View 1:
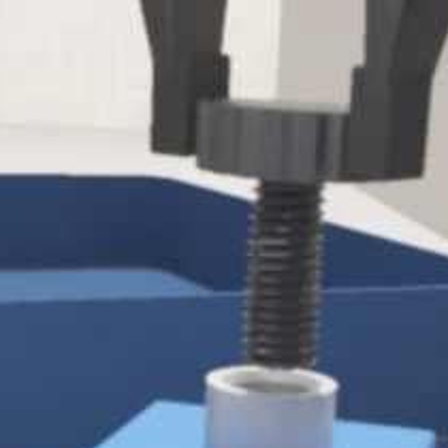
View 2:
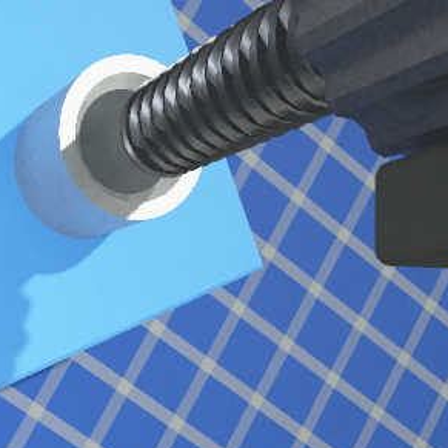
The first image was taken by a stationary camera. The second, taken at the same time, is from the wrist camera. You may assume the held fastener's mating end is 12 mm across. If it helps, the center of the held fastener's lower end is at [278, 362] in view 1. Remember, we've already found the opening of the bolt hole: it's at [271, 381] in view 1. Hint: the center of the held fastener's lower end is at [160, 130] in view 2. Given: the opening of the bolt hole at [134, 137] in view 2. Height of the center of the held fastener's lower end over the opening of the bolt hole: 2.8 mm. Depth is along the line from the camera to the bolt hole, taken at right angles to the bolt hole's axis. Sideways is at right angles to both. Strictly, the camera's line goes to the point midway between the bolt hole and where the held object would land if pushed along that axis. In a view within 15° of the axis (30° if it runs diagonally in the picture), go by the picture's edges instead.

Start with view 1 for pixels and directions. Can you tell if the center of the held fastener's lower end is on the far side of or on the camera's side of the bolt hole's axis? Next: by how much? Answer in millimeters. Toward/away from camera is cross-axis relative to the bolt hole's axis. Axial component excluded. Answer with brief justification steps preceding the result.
View 1: tip at [278, 362], bolt hole at [271, 381]
View 2: tip at [160, 130], bolt hole at [134, 137]
Let g be the gap along the axis, d the offset away from view 1's camera, and s the offset to the right in view 1
s ≈ 0.9 mm
In view 1 it looks 3.0 mm out along the axis: 0.97 g + 0.23 d = 3.0
In view 2 it looks 2.7 mm out along the axis: 0.66 g + 0.75 d + 0.07 s = 2.7
Solving: g = 2.9 mm, d = 1.0 mm
So: far side, 1.0 mm

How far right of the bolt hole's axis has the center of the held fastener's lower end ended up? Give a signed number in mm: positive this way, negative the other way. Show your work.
Tip at [278, 362], bolt hole at [271, 381]
Gap along the axis ≈ 2.8 mm
Pushed straight in, it lands at [277, 380]
Its miss has a component of 5.9 px right
Scale that way ≈ 6.35 px/mm
Offset = 5.9 / 6.35 = 0.9 mm
So: 0.9
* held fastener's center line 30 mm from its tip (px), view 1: [290, 168]
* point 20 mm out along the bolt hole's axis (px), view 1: [279, 253]
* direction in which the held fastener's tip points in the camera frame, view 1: [-0.06, 0.95, 0.31]
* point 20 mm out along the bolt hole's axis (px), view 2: [279, 58]
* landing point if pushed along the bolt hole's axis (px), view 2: [144, 139]

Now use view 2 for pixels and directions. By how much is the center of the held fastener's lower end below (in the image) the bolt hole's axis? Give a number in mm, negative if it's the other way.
0.8

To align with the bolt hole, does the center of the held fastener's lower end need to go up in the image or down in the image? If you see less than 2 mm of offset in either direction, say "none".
none
